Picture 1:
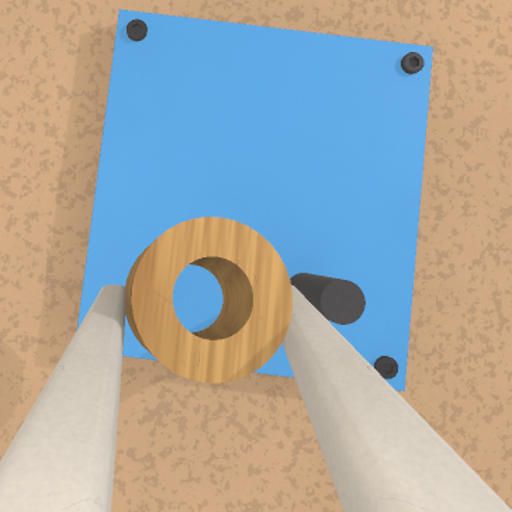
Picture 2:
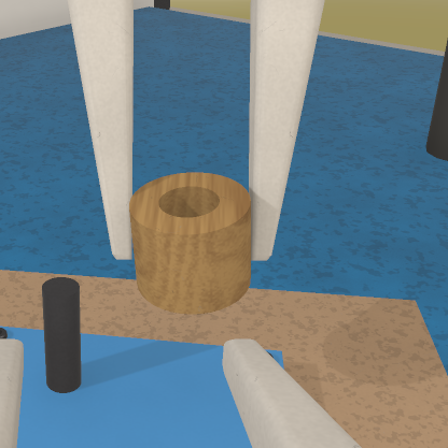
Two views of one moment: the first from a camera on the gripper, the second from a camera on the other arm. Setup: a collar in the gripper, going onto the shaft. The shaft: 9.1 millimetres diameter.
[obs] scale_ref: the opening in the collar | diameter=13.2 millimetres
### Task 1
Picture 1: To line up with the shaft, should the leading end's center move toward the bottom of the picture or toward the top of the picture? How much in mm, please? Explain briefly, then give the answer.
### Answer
Leading end at (190, 298), shaft at (343, 302)
Gap along the axis ≈ 3.2 mm
Pushed straight on, it lands at (189, 296)
Its miss has a component of 5.4 px toward the top of the picture
Scale that way ≈ 4.97 px/mm
Offset = 5.4 / 4.97 = 1.1 mm
Answer: Down, 1.1 mm

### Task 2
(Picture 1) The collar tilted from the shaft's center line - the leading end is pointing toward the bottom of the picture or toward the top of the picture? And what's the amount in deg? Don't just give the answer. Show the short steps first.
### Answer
Leading end at (190, 298)
20 mm back along its center line: (211, 297)
If it were straight, that would be at (199, 309)
The difference has a component of 11.7 px toward the top of the picture
At about 6.22 px/mm, that's 11.7 / 6.22 = 1.9 mm
Its rear end leans asin(1.9 / 20) = 5° that way, so its leading end points toward the bottom of the picture
Answer: Down, 5°
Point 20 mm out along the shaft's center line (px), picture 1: (384, 314)
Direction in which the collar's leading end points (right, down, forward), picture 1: [-0.10, 0.18, 0.98]
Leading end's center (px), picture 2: (192, 279)
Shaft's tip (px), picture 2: (60, 286)
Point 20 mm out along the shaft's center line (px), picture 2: (58, 212)
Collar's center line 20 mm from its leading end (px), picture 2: (189, 207)
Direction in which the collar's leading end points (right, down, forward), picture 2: [0.14, 0.84, 0.53]
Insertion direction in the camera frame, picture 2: [0.03, 0.89, 0.46]
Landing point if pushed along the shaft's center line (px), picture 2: (192, 290)
